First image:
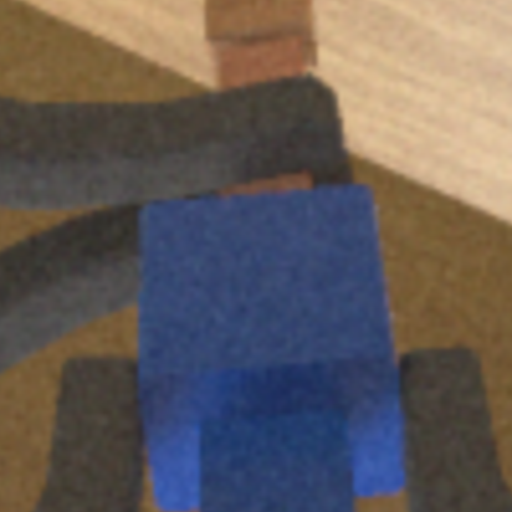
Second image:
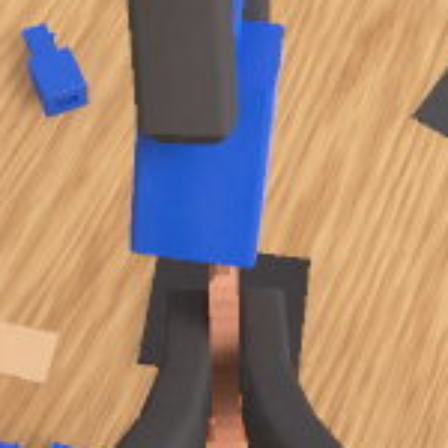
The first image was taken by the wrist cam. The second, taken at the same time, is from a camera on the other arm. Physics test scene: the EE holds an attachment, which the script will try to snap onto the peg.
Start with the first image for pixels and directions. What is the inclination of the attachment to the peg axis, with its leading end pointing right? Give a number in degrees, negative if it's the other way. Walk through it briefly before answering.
Leading end at (263, 259)
30 mm back along its center line: (277, 496)
If it were straight, that would be at (269, 467)
The difference has a component of 6.7 px right
At about 13.28 px/mm, that's 6.7 / 13.28 = 0.5 mm
Its back end leans asin(0.5 / 30) = 1° that way, so its leading end points left
=> -1
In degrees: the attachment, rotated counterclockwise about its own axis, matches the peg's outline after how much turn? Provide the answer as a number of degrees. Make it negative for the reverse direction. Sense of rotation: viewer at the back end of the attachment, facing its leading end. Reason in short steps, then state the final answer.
Across its leading end, its midline runs from (149, 269) to (376, 249)
Matched to the peg, that would run from (151, 279) to (375, 239)
So it's rolled about 7° clockwise
=> 7
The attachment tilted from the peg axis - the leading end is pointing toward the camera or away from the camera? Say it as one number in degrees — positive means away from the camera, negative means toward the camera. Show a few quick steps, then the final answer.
If it were straight, the attachment would be seen about 32° from end-on
It's seen about 37° from end-on
Its back end leans 37 - 32 = 5° away from the camera, so its leading end points toward the camera
=> -5
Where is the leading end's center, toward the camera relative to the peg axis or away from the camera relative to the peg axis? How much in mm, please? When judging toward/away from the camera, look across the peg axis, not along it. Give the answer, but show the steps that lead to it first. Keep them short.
The first image: leading end at (263, 259), peg at (268, 248)
The second image: leading end at (201, 219), peg at (222, 260)
Let g be the gap along the axis, d the offset away from the first image's camera, and s the offset to the right in the first image
s ≈ -0.5 mm
In the first image it looks 1.0 mm out along the axis: 0.52 g + 0.85 d = 1.0
In the second image it looks 5.1 mm out along the axis: 0.84 g - 0.09 d + 0.53 s = 5.1
Solving: g = 6.1 mm, d = -2.6 mm
=> toward, 2.6 mm
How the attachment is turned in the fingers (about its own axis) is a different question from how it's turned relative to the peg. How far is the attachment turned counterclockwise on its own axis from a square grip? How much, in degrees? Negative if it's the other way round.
3
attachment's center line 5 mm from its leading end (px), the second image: (204, 184)
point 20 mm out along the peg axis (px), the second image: (220, 118)
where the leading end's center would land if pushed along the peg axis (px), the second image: (202, 261)
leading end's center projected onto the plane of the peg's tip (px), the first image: (262, 224)
